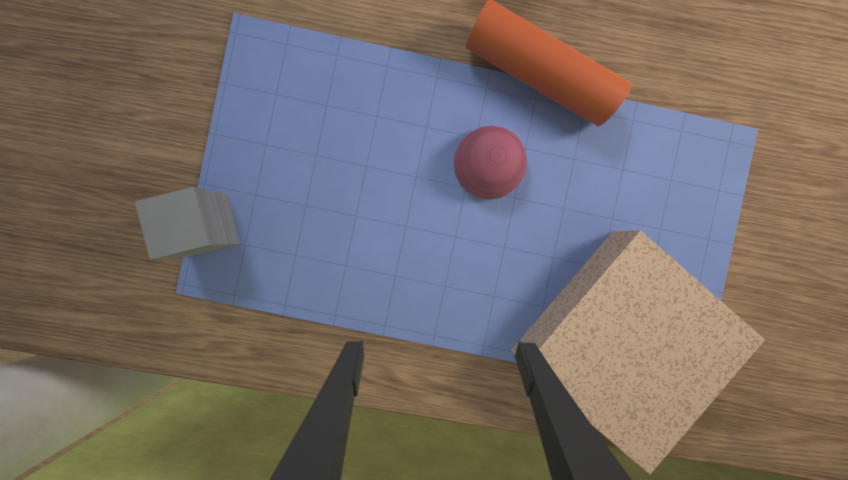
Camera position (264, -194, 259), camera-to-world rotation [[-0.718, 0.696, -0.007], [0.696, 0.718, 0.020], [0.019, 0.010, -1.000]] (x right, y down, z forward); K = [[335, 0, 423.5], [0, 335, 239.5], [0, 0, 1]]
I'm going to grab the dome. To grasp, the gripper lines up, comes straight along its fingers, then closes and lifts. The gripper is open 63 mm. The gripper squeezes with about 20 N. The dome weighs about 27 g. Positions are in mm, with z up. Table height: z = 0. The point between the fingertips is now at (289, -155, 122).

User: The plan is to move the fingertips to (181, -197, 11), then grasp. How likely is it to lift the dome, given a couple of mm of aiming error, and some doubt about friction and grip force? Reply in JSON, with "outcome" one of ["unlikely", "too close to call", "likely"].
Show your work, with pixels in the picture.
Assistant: Open fingertips: (452, 156) and (536, 158)
Their height above the table: 11 mm
Way in: clear.
The fingers overlap it by 19 mm from their tips.
Width at the pads: 51 mm
Once gripped, the pads press on it about 25° from head-on.
Weight: about 27 g
Center of mass: (492, 160)
The pads can hold that.
Answer: {"outcome": "likely"}

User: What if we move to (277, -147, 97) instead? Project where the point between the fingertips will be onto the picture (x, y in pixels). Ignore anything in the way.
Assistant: (466, 326)

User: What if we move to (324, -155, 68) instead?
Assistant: (390, 359)

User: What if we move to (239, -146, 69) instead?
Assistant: (506, 266)

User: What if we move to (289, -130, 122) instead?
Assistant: (482, 391)
